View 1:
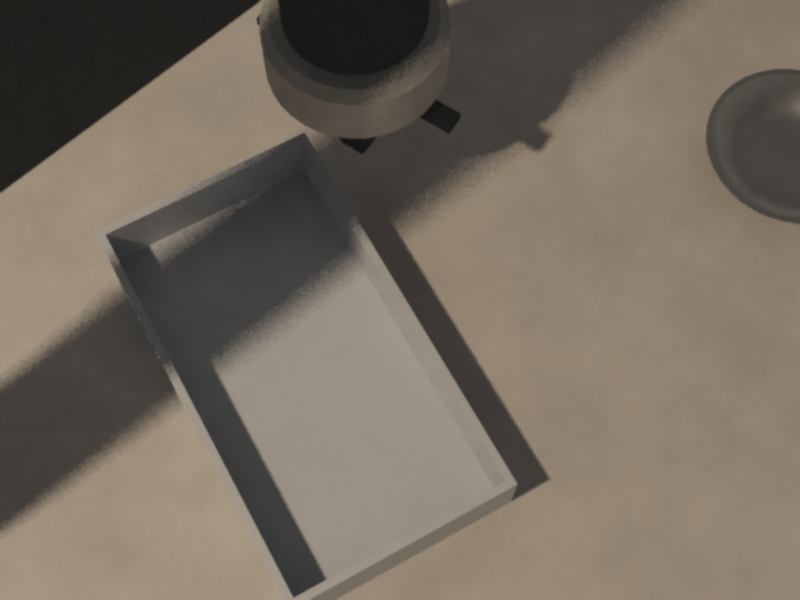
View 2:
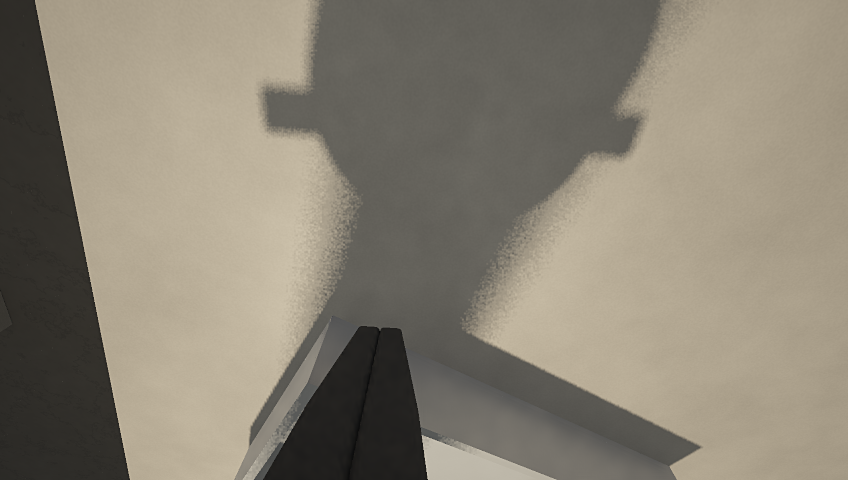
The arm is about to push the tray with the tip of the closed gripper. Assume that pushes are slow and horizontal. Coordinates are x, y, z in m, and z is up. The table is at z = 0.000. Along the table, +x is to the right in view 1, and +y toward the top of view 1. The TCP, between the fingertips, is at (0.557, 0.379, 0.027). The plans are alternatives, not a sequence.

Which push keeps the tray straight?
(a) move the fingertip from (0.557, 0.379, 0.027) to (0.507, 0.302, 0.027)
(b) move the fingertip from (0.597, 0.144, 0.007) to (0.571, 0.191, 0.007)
(b)

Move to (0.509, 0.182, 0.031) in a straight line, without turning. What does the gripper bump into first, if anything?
The tray

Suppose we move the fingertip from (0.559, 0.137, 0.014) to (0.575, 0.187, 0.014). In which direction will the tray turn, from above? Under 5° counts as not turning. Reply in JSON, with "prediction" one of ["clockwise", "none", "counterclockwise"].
{"prediction": "counterclockwise"}

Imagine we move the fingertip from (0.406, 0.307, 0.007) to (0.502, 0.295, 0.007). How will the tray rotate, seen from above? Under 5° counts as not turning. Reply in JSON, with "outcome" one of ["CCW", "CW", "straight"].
{"outcome": "CW"}

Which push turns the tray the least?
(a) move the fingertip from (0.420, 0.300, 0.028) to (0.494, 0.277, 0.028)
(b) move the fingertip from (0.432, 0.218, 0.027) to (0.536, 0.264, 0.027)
(b)

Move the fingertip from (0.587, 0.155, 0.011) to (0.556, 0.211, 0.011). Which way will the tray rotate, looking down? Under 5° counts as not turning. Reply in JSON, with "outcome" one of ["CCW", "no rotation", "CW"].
{"outcome": "no rotation"}

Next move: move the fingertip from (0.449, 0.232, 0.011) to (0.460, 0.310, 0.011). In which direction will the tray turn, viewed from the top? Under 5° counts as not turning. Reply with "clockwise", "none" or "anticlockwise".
clockwise

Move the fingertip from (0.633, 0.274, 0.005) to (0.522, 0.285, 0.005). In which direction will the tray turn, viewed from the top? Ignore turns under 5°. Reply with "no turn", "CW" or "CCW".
CCW

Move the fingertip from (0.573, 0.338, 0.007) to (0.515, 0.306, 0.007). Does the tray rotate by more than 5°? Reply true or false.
true

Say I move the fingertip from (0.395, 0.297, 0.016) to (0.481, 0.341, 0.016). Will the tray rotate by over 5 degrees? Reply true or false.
true

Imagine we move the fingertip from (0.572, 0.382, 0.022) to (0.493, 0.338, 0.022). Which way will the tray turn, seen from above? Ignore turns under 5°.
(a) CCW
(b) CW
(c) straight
a

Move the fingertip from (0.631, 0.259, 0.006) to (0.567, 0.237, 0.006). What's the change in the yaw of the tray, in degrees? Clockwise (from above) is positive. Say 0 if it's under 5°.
16

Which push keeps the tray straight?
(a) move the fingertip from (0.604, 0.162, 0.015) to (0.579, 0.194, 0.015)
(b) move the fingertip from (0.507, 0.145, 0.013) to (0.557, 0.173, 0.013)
(a)
